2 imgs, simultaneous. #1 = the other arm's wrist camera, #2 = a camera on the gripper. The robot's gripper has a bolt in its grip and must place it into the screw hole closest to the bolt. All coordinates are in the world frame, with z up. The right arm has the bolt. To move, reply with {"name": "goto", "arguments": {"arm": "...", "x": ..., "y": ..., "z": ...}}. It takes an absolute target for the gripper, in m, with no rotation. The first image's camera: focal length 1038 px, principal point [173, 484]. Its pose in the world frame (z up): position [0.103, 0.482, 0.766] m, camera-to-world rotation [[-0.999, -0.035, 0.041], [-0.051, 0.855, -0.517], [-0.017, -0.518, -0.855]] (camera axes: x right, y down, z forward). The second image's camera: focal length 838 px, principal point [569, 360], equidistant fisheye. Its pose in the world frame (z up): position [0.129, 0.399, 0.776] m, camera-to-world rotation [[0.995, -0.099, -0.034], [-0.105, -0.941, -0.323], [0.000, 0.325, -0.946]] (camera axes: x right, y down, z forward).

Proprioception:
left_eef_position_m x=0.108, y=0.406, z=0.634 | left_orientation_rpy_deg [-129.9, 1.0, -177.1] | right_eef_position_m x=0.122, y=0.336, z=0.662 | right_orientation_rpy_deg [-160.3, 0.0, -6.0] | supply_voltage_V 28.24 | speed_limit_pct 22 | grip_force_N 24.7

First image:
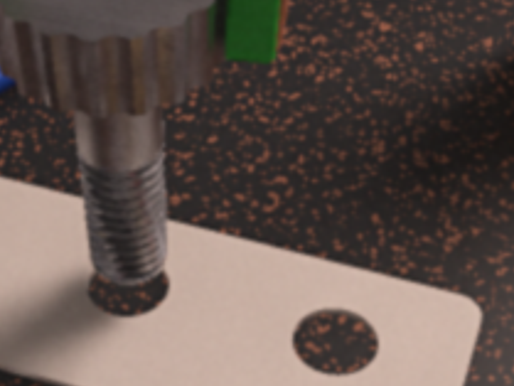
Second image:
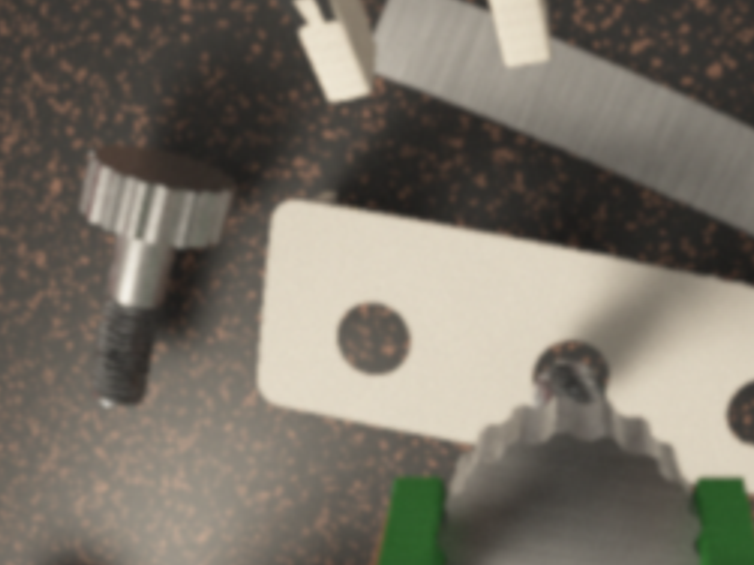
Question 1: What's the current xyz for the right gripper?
x=0.122, y=0.336, z=0.662
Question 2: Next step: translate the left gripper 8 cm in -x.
{"name": "goto", "arguments": {"arm": "left", "x": 0.028, "y": 0.406, "z": 0.634}}
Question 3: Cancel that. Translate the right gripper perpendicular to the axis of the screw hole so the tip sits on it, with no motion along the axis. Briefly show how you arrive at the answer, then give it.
Now at x=0.122, y=0.336, z=0.662
Move by x=0.000, y=0.001, z=0.000
x: 0.122 + 0.000 = 0.122
y: 0.336 + 0.001 = 0.337
z: 0.662 + 0.000 = 0.662
So: {"name": "goto", "arguments": {"arm": "right", "x": 0.122, "y": 0.337, "z": 0.662}}
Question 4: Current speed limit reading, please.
22%
